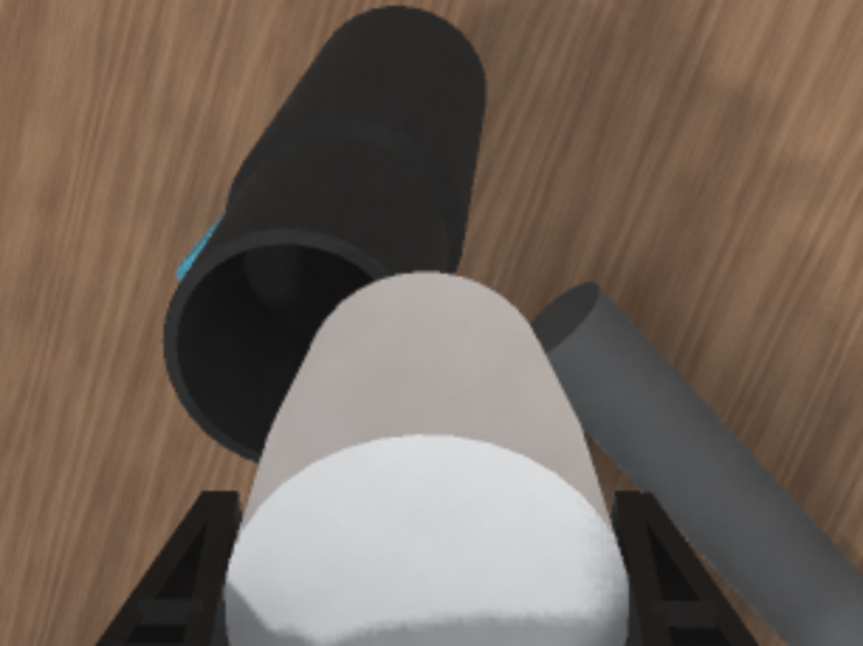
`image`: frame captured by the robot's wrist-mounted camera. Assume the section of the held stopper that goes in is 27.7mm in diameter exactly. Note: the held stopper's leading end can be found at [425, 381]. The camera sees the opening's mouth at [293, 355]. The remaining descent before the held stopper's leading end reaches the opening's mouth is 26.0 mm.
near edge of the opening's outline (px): [323, 249]
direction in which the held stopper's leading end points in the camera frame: [0.01, -0.31, 0.95]
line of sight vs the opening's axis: 29 degrees
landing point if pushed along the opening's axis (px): [445, 273]
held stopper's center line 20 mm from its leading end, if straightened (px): [404, 499]
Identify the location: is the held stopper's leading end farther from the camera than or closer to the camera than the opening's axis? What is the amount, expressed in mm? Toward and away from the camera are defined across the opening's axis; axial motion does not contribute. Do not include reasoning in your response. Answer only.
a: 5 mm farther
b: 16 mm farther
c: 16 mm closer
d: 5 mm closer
c
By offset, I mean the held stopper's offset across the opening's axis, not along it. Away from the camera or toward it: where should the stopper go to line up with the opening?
Away from it
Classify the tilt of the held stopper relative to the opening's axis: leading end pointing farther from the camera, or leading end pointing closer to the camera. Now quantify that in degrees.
0 degrees
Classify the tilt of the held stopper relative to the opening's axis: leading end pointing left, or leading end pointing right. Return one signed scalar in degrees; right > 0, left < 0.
-5
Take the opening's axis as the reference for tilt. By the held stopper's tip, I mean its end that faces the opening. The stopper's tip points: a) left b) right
a
